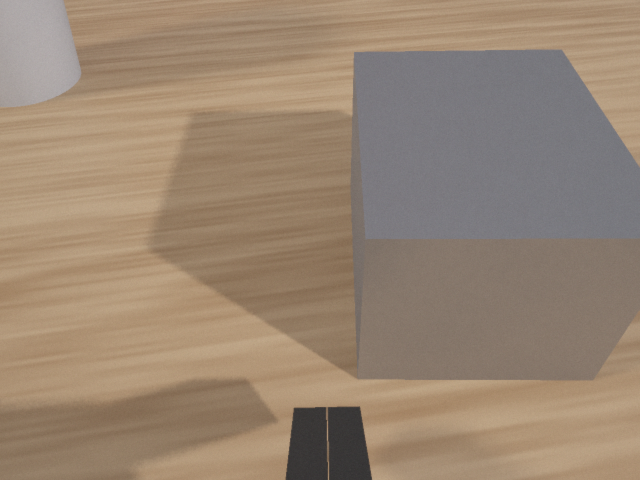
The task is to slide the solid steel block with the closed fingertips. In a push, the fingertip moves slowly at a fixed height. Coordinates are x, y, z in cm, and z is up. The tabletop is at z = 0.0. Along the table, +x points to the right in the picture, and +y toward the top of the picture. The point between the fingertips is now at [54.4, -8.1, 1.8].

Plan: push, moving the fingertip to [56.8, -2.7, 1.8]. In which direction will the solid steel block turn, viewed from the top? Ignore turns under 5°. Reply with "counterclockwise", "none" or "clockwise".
clockwise

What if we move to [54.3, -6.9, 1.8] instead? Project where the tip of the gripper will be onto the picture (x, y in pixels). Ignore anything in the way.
[318, 373]
